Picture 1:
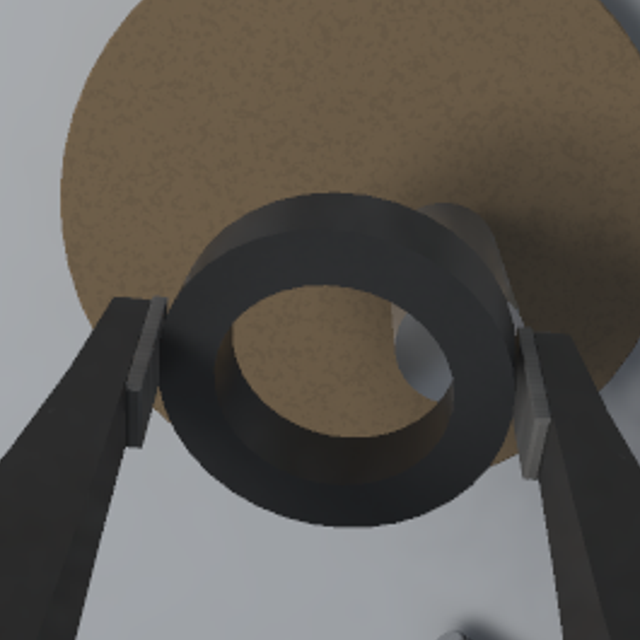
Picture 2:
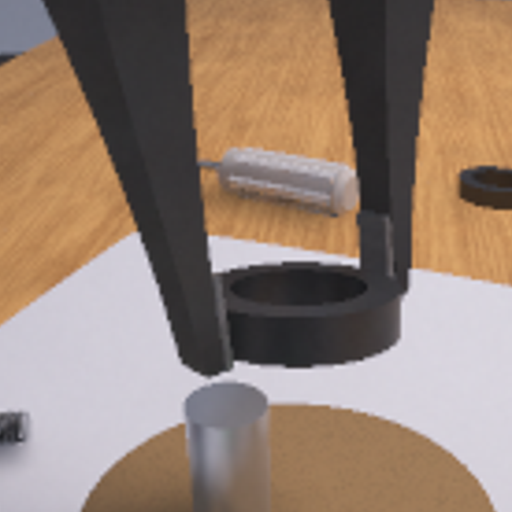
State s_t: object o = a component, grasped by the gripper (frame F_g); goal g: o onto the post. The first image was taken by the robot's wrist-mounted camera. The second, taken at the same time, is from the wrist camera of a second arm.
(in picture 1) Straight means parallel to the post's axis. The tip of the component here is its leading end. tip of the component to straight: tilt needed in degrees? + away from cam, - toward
+6.7°
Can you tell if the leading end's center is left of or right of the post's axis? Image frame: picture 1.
left
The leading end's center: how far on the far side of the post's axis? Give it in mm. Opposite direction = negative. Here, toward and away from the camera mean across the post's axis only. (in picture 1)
-7
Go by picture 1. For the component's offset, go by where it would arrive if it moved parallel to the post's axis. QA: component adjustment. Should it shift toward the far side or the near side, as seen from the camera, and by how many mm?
Far side, 7 mm
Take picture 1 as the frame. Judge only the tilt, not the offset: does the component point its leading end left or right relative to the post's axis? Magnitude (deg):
right, 8.2°
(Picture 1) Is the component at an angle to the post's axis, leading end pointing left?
no
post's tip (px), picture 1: (460, 346)
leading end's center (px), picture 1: (344, 345)
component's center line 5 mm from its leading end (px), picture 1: (338, 369)
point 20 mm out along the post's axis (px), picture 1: (475, 419)
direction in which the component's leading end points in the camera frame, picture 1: [0.14, -0.29, 0.95]
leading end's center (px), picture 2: (299, 332)
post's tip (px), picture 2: (226, 404)
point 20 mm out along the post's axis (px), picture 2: (220, 314)
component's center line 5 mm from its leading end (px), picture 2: (299, 308)
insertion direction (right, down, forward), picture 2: [0.03, 0.82, 0.58]
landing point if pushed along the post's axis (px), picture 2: (299, 386)
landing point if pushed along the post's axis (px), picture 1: (344, 304)
